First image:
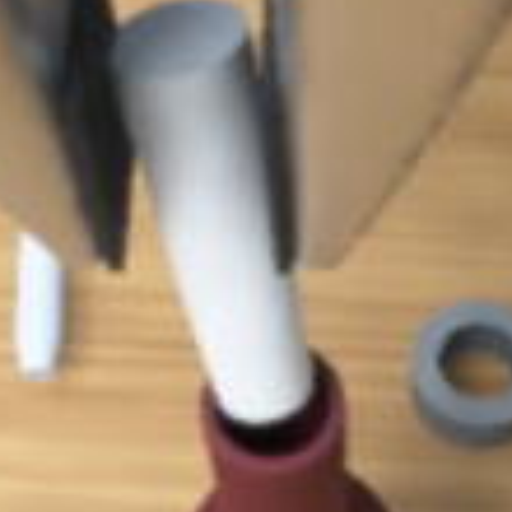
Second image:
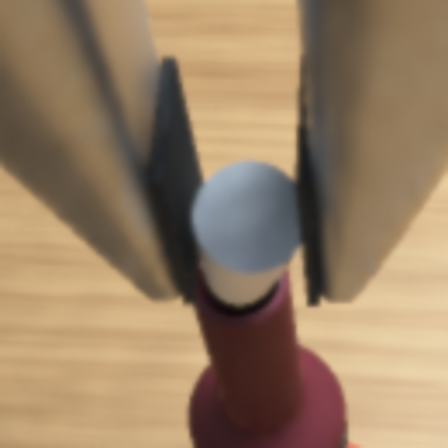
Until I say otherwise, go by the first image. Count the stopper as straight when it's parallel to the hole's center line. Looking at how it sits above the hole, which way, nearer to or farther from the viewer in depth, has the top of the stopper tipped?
Away from the viewer
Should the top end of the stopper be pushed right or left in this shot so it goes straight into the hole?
Right.
